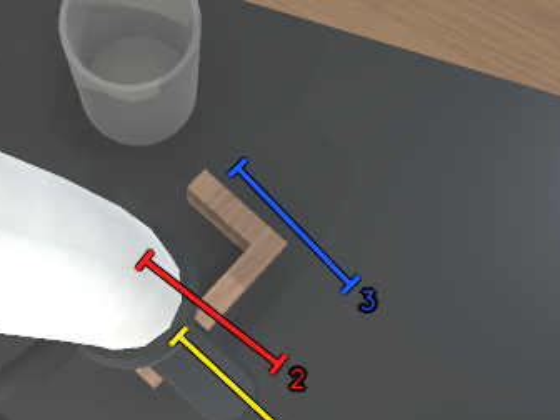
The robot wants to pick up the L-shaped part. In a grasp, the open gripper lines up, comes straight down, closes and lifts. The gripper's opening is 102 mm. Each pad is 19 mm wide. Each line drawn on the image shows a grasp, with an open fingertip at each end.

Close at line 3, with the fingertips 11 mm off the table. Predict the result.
The fingers miss it, and close on air.
